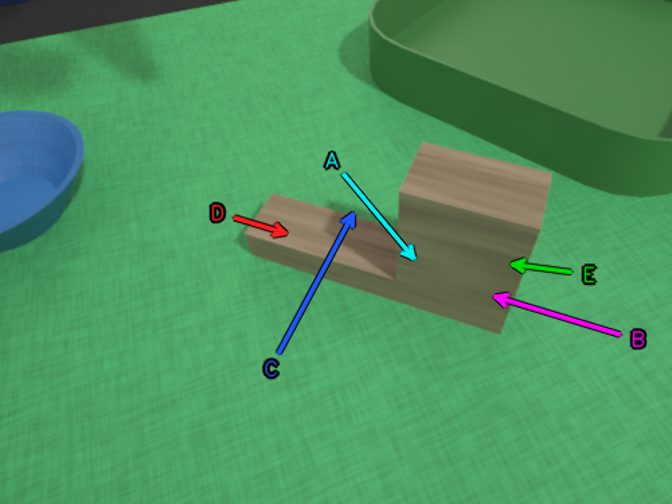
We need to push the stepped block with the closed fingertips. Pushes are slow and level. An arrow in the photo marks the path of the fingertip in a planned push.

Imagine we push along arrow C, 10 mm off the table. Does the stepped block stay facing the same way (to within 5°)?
No
